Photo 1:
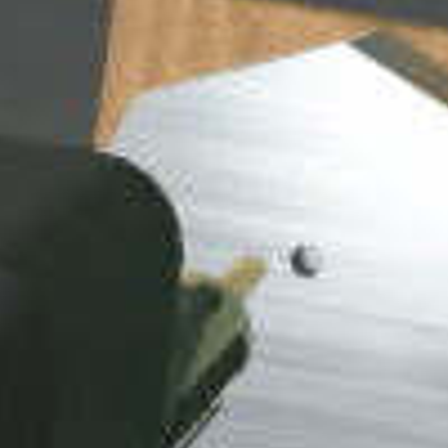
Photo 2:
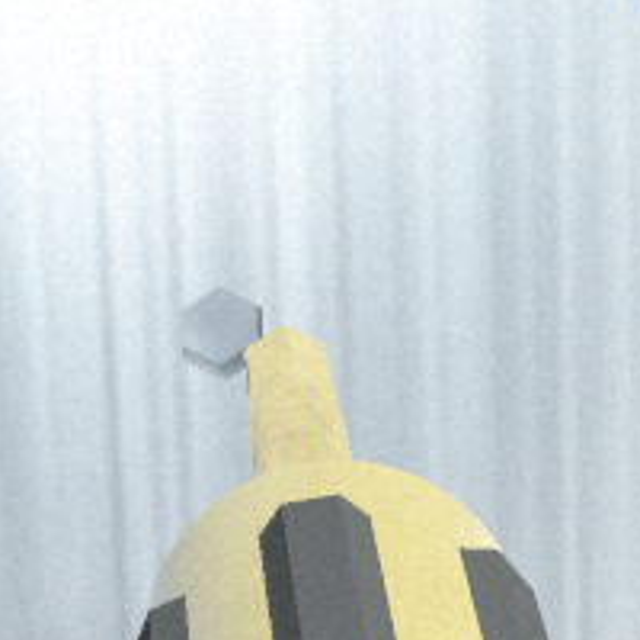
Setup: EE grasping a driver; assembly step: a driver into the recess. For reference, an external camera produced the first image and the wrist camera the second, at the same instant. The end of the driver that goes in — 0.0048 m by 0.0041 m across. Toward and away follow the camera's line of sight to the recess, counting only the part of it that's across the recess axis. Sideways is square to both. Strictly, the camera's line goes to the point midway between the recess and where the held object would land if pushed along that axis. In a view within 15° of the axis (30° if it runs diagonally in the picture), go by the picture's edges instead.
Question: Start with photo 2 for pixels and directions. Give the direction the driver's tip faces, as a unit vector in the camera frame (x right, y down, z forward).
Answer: [-0.06, -0.47, 0.88]

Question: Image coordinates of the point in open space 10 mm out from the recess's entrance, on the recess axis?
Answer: (230, 362)

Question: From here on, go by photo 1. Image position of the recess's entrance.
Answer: (305, 261)

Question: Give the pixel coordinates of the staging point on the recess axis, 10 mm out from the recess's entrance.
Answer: (283, 273)

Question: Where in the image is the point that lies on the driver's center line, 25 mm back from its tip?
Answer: (212, 310)

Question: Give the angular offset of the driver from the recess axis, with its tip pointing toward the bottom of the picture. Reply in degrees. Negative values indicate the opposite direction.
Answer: -5

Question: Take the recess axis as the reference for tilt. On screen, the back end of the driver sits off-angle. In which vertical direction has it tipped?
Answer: Down

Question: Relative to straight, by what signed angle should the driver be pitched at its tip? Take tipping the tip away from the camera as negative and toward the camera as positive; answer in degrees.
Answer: +6°

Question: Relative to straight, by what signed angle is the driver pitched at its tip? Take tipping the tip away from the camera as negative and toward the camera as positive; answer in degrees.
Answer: -6°

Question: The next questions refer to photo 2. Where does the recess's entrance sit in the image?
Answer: (222, 333)

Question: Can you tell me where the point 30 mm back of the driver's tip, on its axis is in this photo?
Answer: (320, 569)

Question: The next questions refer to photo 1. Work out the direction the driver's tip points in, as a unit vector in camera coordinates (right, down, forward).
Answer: [0.05, -0.04, 1.00]

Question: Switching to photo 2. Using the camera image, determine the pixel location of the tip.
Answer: (285, 367)

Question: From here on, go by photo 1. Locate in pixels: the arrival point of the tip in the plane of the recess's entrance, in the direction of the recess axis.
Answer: (299, 242)

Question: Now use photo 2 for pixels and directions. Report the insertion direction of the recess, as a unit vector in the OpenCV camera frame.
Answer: [-0.06, -0.34, 0.94]

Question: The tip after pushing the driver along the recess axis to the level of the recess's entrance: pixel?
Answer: (264, 307)

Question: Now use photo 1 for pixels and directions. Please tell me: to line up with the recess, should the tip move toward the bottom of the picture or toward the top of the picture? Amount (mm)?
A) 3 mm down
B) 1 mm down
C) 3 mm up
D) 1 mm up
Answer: A

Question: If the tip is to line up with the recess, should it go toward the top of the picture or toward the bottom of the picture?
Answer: down

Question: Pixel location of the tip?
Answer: (251, 268)
